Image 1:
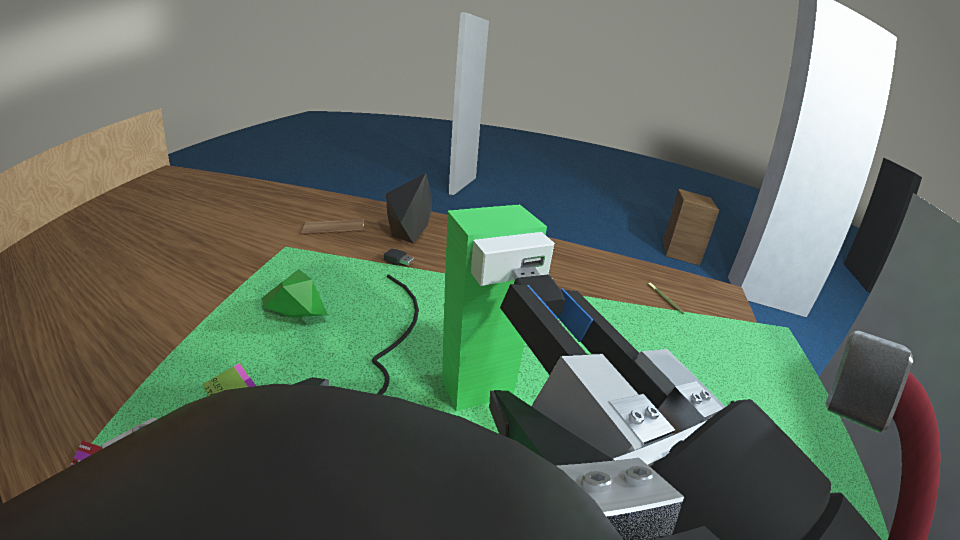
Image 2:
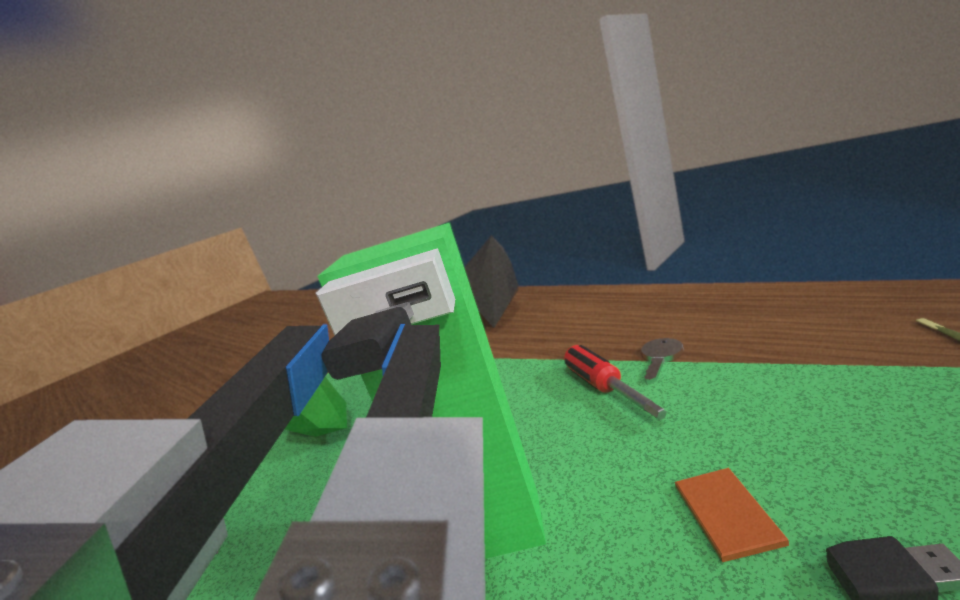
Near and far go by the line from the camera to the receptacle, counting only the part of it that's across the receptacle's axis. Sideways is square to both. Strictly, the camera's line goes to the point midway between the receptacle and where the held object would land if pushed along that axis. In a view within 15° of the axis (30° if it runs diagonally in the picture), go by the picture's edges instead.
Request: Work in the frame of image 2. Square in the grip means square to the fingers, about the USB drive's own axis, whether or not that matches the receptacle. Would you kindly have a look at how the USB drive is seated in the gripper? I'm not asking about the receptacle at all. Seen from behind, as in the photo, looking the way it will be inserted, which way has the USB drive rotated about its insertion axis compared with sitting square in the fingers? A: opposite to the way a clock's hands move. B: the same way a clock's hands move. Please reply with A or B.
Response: A

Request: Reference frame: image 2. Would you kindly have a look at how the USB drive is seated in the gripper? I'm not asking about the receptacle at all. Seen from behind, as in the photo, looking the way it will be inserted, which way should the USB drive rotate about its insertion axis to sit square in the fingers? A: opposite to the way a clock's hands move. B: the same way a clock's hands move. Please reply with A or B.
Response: B

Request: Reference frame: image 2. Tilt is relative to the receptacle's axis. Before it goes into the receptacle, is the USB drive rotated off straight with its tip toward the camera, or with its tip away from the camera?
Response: It's rotated with its tip toward the camera.

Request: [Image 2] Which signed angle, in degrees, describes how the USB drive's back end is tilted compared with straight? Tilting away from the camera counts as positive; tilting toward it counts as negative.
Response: +5.7°

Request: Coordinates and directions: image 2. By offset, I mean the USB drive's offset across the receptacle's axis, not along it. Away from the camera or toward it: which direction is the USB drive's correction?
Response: Toward the camera.

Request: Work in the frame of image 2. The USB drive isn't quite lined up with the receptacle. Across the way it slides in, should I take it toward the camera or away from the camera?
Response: toward

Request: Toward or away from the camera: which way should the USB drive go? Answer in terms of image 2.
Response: Toward the camera

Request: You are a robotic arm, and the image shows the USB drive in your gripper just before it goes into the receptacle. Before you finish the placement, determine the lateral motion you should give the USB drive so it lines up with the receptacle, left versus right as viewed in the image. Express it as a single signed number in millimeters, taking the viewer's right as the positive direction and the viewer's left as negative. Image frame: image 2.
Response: +1.5 mm

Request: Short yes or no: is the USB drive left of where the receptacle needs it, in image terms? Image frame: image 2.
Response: Yes

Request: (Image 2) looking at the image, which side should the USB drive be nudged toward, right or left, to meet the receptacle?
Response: right

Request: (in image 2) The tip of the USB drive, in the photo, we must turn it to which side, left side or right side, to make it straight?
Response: left

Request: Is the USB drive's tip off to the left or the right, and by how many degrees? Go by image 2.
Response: The right, 6.9°
